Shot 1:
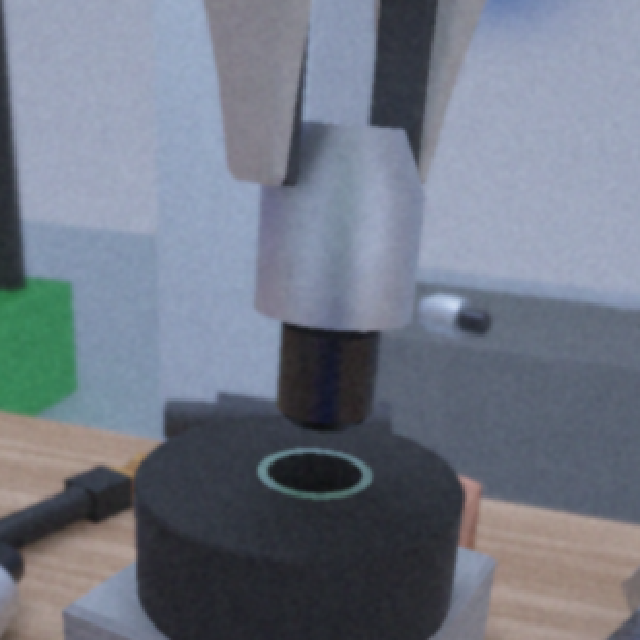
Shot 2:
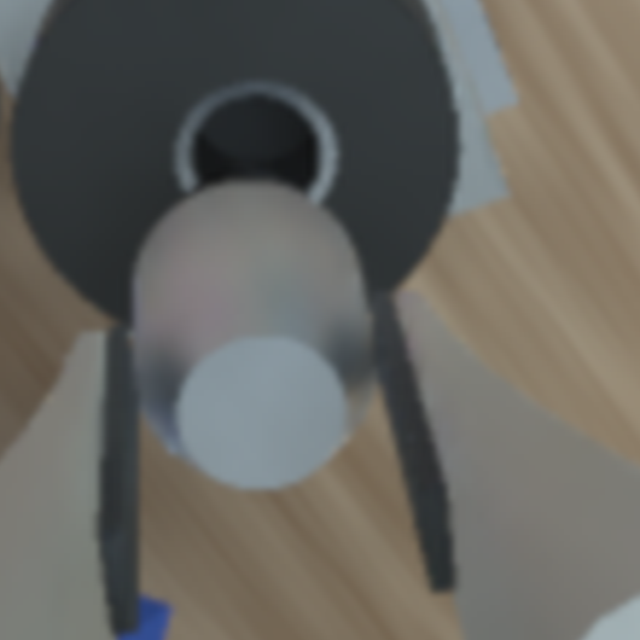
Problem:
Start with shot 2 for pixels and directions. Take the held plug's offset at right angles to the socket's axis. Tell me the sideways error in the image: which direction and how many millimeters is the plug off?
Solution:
Left, 1.5 mm

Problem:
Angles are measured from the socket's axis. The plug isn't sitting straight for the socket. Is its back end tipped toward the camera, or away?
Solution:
Toward

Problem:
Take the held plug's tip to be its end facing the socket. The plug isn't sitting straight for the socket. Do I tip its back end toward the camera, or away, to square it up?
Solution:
Away

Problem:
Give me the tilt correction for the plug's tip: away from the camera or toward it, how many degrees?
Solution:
Toward the camera, 2°

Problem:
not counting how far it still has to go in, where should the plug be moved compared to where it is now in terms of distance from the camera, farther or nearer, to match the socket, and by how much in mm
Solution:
nearer, 2.7 mm

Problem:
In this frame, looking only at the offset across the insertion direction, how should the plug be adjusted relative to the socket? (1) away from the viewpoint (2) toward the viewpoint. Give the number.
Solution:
2

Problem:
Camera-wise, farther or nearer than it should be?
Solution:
Farther

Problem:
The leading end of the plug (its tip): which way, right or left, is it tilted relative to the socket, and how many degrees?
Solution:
Left, 3°
